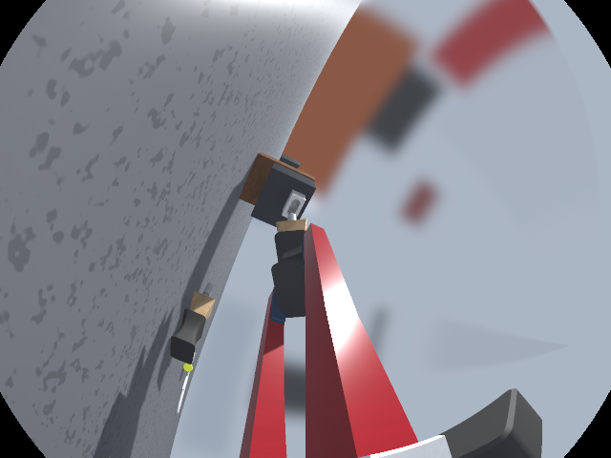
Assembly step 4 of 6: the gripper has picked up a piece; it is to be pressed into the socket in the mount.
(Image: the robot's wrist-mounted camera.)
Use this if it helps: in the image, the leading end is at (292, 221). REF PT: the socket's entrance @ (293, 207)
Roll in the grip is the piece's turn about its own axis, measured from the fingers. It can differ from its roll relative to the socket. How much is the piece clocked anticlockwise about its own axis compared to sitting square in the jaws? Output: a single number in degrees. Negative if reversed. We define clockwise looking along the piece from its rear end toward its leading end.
31

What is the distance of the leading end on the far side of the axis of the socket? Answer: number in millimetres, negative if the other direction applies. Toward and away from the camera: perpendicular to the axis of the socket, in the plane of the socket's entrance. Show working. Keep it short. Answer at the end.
Leading end at (292, 221), socket at (293, 207)
Gap along the axis ≈ 26.9 mm
Pushed straight in, it lands at (293, 207)
Its miss has a component of 0.5 px nearer to the camera
Scale that way ≈ 1.25 px/mm
Offset = 0.5 / 1.25 = 0.4 mm
Answer: -0.4

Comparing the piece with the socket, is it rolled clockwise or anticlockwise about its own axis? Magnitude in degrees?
anticlockwise, 31°

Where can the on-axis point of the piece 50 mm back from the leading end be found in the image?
(294, 270)

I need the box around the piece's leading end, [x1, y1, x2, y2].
[287, 212, 296, 230]

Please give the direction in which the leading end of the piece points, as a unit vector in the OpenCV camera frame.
[-0.07, -0.45, 0.89]

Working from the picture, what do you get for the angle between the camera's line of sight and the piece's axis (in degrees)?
25°

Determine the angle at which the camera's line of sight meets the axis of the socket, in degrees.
20°
